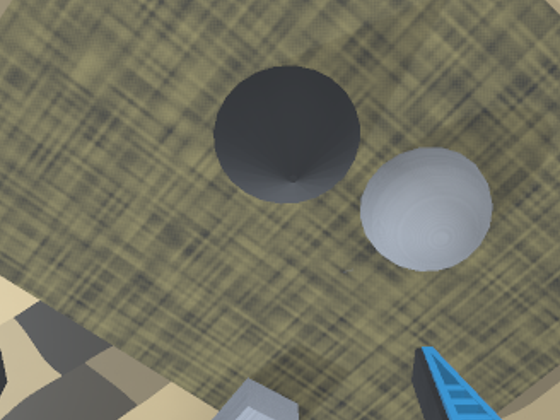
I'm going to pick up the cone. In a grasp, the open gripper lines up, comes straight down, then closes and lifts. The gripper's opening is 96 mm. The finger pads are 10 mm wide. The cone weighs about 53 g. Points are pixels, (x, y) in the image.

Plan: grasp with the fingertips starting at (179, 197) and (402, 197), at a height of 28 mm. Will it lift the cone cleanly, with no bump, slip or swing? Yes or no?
No
